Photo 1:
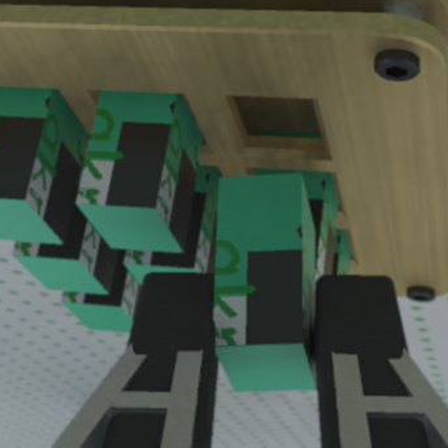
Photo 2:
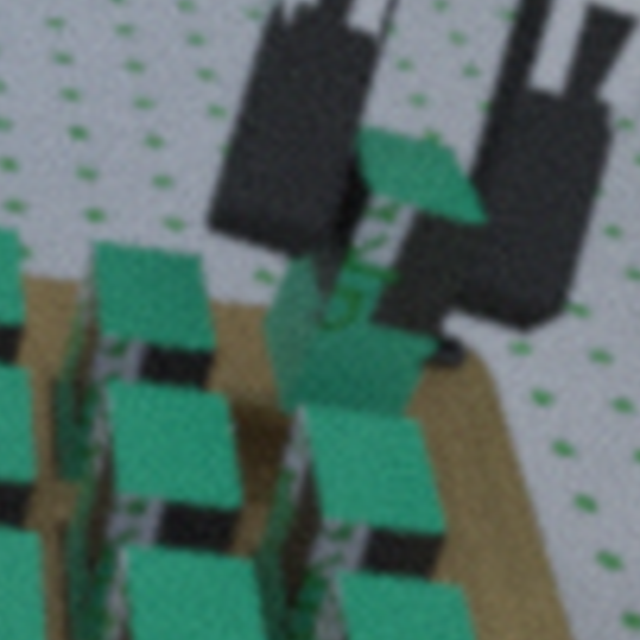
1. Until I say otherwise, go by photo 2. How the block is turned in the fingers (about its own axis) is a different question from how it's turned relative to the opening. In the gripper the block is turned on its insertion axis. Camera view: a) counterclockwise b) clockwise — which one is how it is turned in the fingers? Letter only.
a
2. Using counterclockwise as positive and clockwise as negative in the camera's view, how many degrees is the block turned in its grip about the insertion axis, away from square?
+8°
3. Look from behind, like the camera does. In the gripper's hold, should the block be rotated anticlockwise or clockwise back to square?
It should be rotated clockwise by 8 degrees.
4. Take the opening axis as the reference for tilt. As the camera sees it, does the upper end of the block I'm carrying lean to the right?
Yes
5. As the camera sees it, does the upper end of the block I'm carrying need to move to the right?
No
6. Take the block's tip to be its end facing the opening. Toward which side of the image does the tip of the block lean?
Left
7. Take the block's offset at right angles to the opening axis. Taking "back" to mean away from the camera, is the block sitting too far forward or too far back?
too far forward
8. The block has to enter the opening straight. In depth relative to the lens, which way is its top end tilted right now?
Away from the lens
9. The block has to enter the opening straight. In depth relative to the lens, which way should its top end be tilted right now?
Toward the lens
